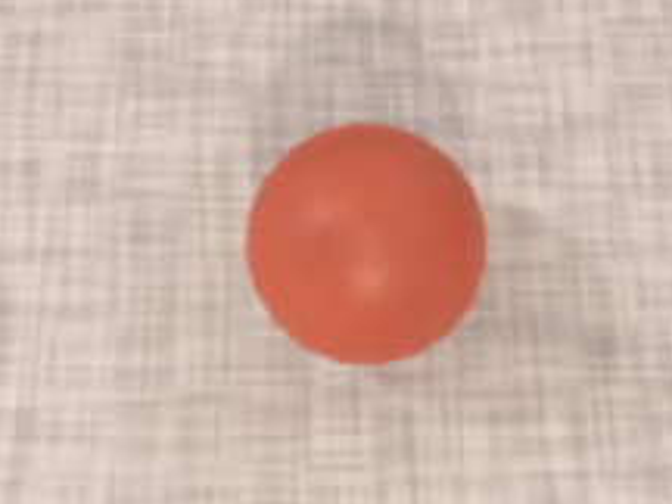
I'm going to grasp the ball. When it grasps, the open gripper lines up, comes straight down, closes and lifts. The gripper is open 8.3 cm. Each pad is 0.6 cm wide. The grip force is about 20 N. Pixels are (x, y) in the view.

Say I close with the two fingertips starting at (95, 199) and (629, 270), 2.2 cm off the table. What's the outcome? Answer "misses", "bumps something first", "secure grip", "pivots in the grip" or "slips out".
secure grip
